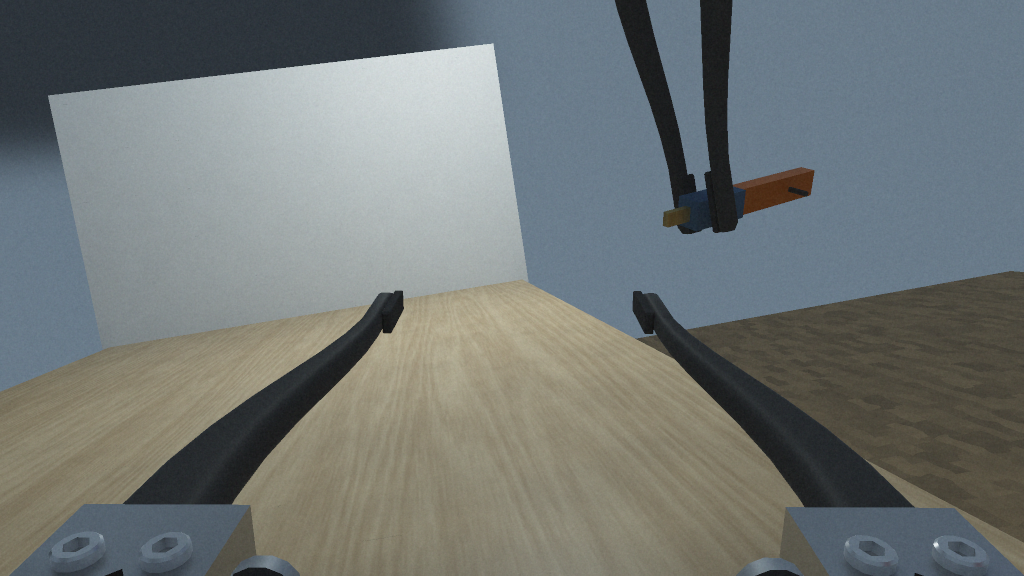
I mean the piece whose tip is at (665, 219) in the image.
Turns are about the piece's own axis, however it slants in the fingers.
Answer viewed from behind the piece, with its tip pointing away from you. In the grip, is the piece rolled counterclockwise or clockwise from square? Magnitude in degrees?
19.4° counterclockwise
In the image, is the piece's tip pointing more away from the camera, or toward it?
toward
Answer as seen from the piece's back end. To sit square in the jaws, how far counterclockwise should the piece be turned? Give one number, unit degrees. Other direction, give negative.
-19.4
